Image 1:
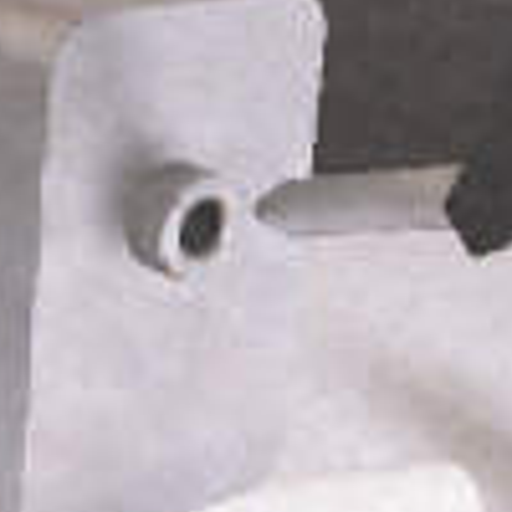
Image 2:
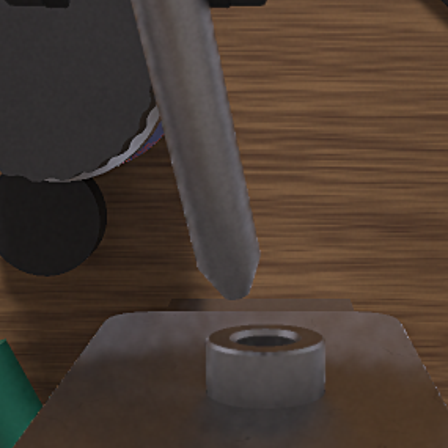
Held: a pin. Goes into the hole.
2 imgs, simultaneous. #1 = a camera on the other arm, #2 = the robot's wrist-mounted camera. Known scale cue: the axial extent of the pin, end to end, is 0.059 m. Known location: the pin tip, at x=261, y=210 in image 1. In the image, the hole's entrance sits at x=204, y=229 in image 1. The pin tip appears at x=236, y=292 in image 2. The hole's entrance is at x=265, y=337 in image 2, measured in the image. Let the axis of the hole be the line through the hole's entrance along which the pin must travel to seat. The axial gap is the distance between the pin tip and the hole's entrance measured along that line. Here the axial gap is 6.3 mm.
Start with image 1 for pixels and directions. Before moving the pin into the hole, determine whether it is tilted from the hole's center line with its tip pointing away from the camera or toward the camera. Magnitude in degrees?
Toward, 2 deg
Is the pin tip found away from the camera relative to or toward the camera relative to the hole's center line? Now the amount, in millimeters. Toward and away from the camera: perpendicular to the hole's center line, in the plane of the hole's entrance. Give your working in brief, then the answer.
Image 1: tip at x=261, y=210, hole at x=204, y=229
Image 2: tip at x=236, y=292, hole at x=265, y=337
Let g be the gap along the axis, d the offset away from image 1's camera, and s the offset downward in image 1
s ≈ -5.0 mm
In image 1 it looks 5.6 mm out along the axis: 0.74 g + 0.67 d + 0.01 s = 5.6
In image 2 it looks -3.4 mm across the axis (right is positive): -0.91 d + 0.42 s = -3.4
Solving: g = 6.3 mm, d = 1.4 mm
Answer: Away, 1.4 mm
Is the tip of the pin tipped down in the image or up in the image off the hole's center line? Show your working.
Tip at x=261, y=210
20 mm back along its center line: x=399, y=201
If it were straight, that would be at x=382, y=258
The difference has a component of 60.0 px up in the image
At about 8.46 px/mm, that's 60.0 / 8.46 = 7.1 mm
Its tail end leans asin(7.1 / 20) = 21° that way, so its tip points down in the image
Answer: Down
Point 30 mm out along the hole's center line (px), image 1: x=383, y=305
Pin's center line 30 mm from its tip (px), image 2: x=176, y=32
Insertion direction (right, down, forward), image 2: [0.00, 0.96, 0.29]
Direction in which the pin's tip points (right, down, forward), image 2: [0.17, 0.80, 0.57]
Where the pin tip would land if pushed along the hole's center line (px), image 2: x=237, y=345
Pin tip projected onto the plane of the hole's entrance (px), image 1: x=226, y=196
